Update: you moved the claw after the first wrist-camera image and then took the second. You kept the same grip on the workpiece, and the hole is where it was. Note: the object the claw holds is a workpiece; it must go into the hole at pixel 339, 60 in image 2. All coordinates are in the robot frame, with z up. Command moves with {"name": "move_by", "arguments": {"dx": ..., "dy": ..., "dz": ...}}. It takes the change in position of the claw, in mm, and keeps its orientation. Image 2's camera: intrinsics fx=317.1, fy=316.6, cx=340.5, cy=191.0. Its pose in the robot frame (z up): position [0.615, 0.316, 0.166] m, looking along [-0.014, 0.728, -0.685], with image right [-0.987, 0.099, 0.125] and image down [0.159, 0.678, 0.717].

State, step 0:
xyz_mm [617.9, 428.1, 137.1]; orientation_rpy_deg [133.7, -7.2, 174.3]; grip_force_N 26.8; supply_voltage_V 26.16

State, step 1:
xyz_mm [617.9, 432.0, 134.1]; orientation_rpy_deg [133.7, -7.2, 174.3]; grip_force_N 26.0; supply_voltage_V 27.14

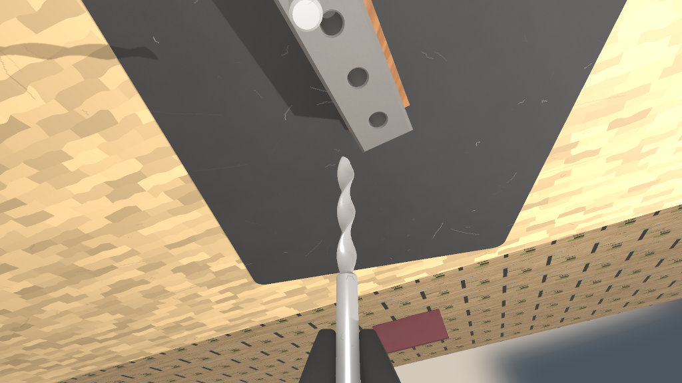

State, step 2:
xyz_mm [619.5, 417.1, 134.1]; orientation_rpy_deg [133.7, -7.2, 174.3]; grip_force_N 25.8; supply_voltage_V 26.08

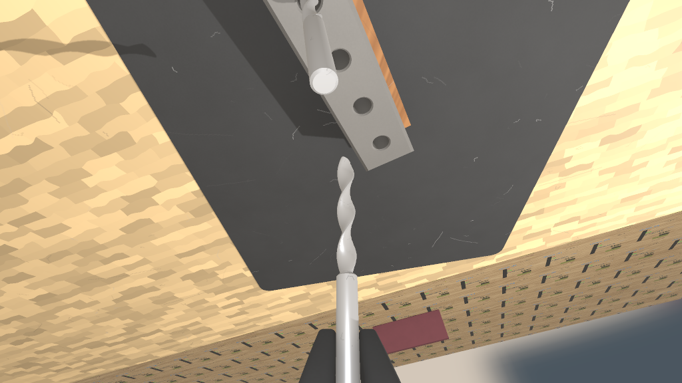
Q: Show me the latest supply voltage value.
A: 26.08 V
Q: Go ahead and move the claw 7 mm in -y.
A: {"name": "move_by", "arguments": {"dx": 0.0, "dy": -7.0, "dz": 0.0}}
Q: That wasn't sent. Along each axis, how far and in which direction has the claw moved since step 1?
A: [1.6, -14.9, 0.0]
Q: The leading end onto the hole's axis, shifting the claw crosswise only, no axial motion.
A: {"name": "move_by", "arguments": {"dx": -4.5, "dy": -24.6, "dz": 0.0}}
